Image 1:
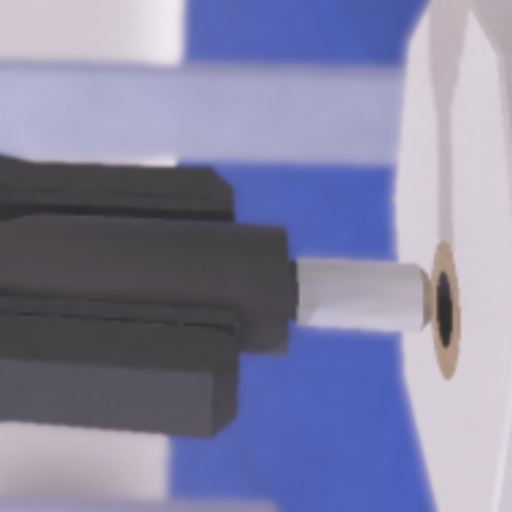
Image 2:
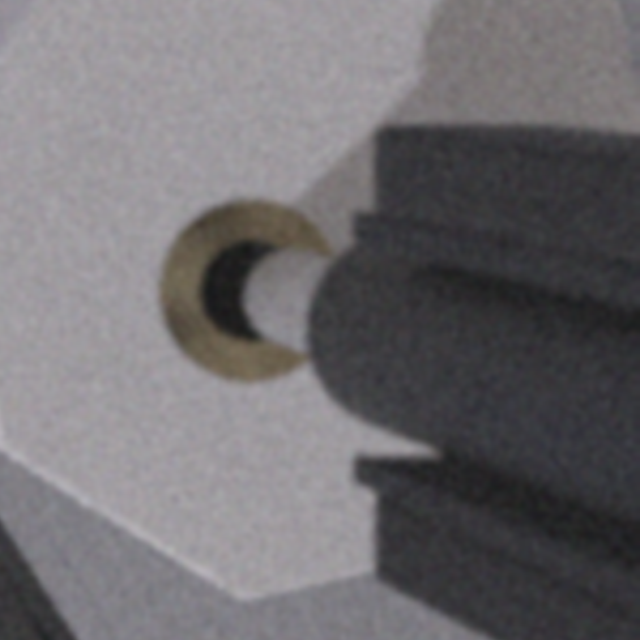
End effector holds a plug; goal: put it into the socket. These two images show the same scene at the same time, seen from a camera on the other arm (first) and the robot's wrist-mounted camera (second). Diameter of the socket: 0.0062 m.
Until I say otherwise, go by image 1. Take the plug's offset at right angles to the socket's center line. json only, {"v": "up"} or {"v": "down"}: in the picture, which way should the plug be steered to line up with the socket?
{"v": "down"}

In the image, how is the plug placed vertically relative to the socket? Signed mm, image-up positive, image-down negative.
+0.8 mm

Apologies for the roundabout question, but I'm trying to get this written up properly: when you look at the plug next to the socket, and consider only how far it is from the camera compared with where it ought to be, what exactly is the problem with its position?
It's too close to the camera

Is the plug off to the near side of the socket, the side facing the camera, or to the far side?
near
